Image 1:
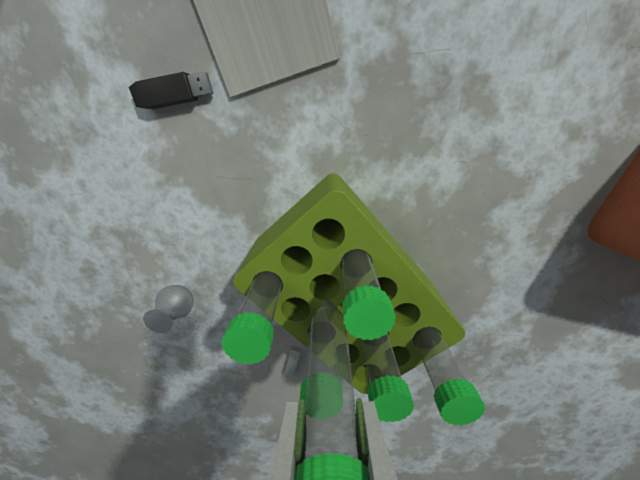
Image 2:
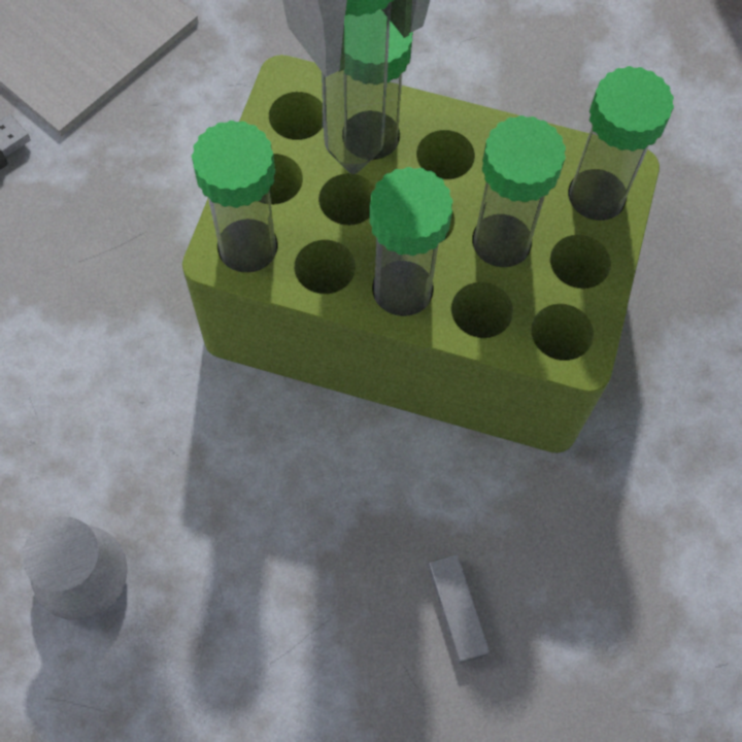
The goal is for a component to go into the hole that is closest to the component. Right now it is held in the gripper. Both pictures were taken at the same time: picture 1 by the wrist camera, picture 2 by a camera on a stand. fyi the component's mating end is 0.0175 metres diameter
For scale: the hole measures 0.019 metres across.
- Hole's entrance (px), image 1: (324, 287)
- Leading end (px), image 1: (328, 303)
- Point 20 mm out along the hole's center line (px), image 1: (324, 307)
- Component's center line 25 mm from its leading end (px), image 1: (328, 335)
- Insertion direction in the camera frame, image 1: [0.01, -0.39, 0.92]
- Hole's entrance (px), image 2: (348, 199)
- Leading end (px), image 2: (353, 167)
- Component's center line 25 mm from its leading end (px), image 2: (354, 119)
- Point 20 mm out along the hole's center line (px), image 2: (348, 164)
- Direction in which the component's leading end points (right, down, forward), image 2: [-0.02, 0.38, 0.93]
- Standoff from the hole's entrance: 16.8 mm
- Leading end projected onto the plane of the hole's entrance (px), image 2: (353, 196)
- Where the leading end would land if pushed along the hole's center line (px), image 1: (327, 287)
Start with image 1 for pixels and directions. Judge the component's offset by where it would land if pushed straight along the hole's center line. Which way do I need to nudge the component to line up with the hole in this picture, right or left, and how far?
Left, 1.8 mm
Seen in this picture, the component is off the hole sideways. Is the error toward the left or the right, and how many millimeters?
Toward the right, 1.8 mm
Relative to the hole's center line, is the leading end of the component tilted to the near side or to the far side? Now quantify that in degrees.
0°
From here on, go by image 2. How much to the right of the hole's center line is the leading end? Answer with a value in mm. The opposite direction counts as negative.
+1.5
